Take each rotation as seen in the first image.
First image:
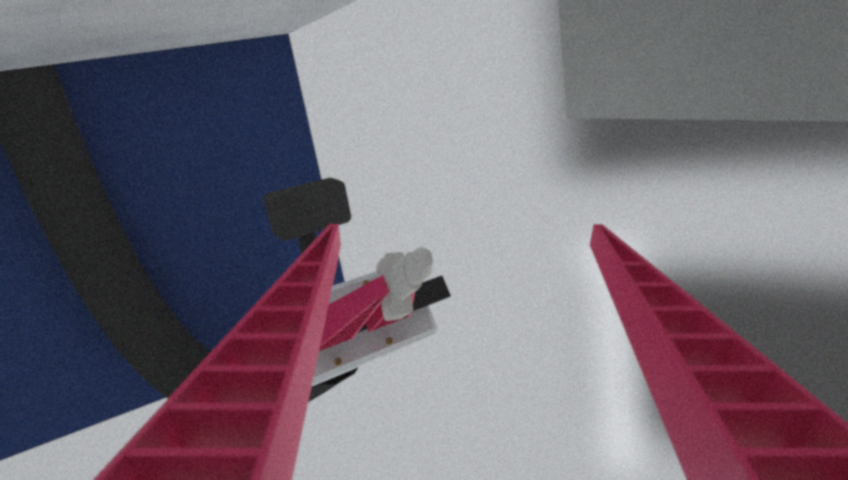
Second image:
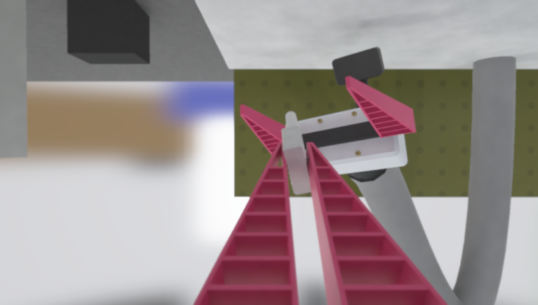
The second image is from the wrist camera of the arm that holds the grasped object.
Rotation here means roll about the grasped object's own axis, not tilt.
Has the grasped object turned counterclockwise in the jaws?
No

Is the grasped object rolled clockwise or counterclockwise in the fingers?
Clockwise
